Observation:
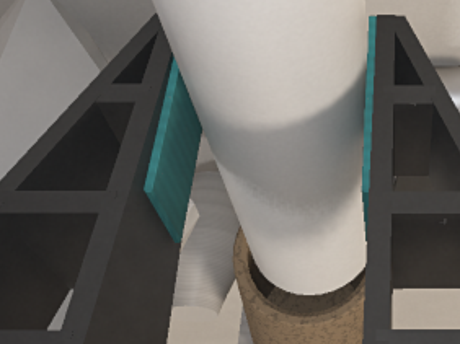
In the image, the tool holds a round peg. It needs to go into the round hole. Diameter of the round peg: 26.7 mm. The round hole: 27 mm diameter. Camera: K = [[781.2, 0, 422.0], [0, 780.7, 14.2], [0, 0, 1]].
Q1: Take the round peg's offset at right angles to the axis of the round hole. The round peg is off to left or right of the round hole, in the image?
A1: Right
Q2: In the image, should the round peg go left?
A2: Yes
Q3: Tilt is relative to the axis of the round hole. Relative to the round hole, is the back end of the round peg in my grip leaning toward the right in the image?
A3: No
